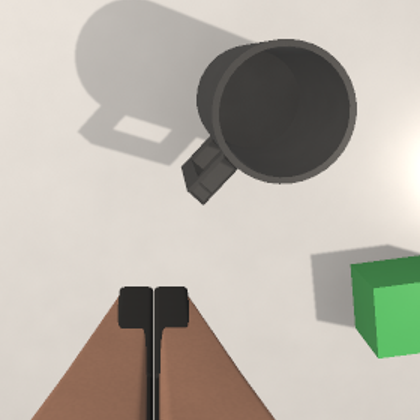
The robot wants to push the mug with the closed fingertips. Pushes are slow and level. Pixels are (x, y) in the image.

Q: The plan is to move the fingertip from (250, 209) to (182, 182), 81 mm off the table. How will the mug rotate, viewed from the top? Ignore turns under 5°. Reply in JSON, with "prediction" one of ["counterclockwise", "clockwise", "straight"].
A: {"prediction": "clockwise"}

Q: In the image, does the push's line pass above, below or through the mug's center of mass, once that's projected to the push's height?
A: Below it

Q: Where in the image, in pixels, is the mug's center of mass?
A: (255, 111)
